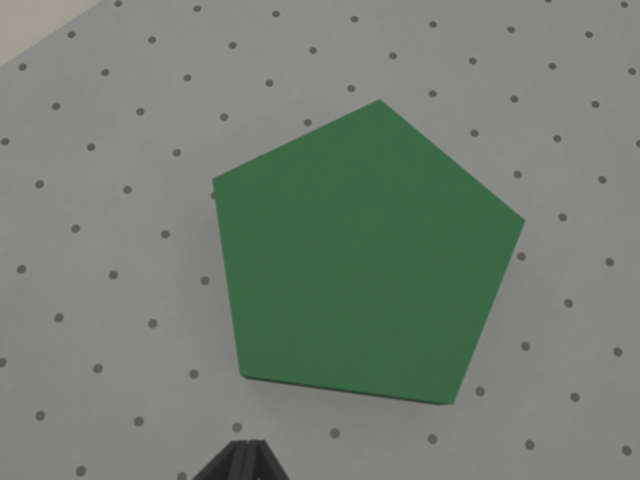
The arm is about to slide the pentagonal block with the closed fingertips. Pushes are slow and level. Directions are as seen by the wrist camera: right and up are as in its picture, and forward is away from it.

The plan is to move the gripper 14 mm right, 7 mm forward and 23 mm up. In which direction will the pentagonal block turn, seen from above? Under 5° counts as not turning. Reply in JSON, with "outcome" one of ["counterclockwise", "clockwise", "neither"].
{"outcome": "neither"}
